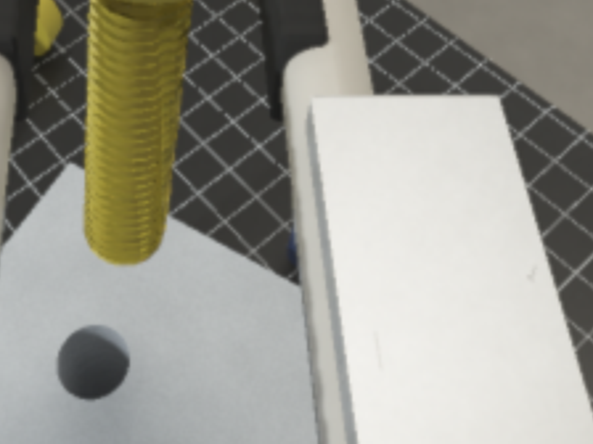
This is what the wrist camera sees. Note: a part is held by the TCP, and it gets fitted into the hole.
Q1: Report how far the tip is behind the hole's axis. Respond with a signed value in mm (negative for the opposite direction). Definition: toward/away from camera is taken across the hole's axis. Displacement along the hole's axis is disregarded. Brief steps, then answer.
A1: Tip at [124, 230], hole at [93, 361]
Gap along the axis ≈ 44.6 mm
Pushed straight in, it lands at [149, 333]
Its miss has a component of 7.7 px away from the viewer
Scale that way ≈ 4.46 px/mm
Offset = 7.7 / 4.46 = 1.7 mm
Answer: 1.7

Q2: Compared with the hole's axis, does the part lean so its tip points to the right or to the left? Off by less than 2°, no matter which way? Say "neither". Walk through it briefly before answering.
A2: Tip at [124, 230]
50 mm back along its center line: [136, 65]
If it were straight, that would be at [85, 69]
The difference has a component of 49.9 px to the right
At about 6.25 px/mm, that's 49.9 / 6.25 = 8.0 mm
Its back end leans asin(8.0 / 50) = 9° that way, so its tip points to the left
Answer: left

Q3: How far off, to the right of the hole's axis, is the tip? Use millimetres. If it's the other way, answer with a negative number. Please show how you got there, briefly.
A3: Tip at [124, 230], hole at [93, 361]
Gap along the axis ≈ 44.6 mm
Pushed straight in, it lands at [149, 333]
Its miss has a component of 61.6 px to the right
Scale that way ≈ 4.59 px/mm
Offset = 61.6 / 4.59 = 13.4 mm
Answer: 13.4
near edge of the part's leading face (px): [134, 263]
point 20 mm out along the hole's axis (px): [79, 319]
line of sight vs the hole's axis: 25°
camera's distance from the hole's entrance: 24.5 cm
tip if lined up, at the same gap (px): [59, 260]
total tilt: 9°
